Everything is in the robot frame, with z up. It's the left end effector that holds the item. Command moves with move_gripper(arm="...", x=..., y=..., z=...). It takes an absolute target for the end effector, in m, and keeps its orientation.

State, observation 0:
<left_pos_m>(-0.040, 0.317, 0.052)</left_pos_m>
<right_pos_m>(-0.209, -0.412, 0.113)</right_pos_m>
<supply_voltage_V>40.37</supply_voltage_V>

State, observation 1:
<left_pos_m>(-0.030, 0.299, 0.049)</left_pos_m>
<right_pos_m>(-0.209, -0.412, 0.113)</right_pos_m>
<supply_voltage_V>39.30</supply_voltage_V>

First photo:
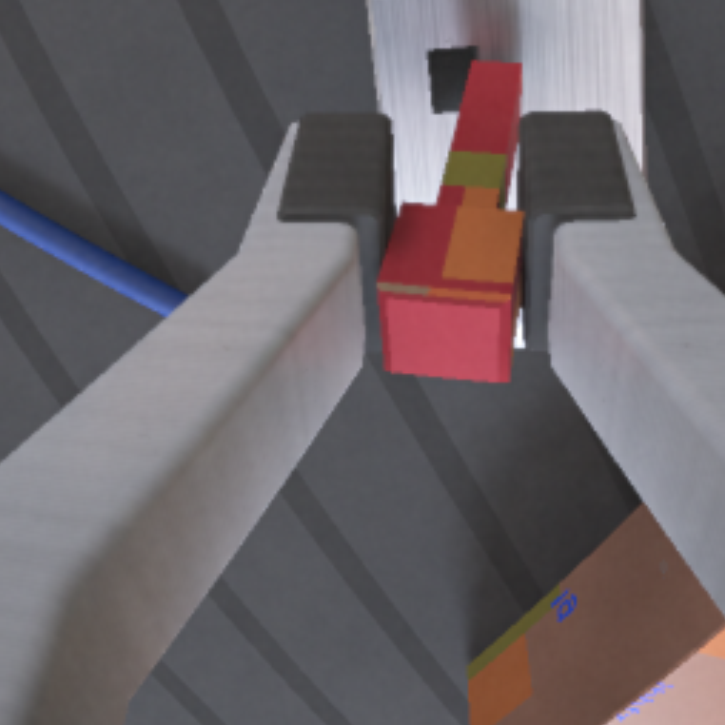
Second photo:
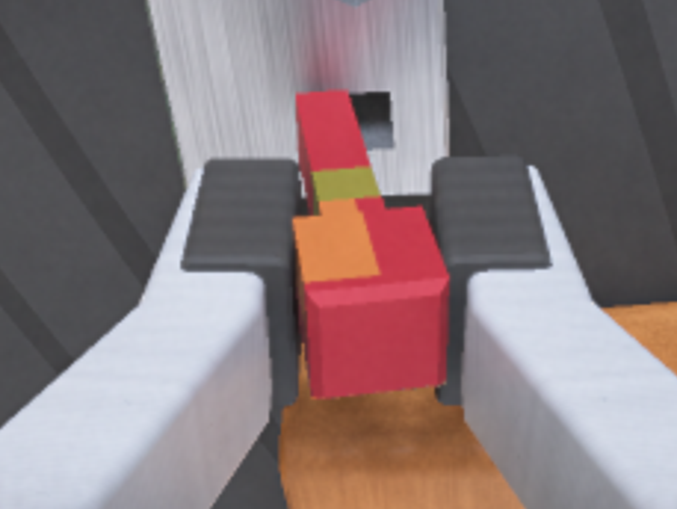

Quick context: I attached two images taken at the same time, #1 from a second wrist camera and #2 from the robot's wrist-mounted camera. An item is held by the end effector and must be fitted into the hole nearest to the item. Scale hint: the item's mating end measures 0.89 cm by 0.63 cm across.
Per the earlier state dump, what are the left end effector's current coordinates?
(-0.030, 0.299, 0.049)
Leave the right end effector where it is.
move_gripper(arm="right", x=-0.209, y=-0.412, z=0.113)
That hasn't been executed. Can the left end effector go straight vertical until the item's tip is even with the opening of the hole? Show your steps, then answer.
Now at (-0.030, 0.299, 0.049)
Move by (0.000, 0.000, -0.001)
x: -0.030 + 0.000 = -0.030
y: 0.299 + 0.000 = 0.299
z: 0.049 - 0.001 = 0.048
Answer: move_gripper(arm="left", x=-0.030, y=0.299, z=0.048)
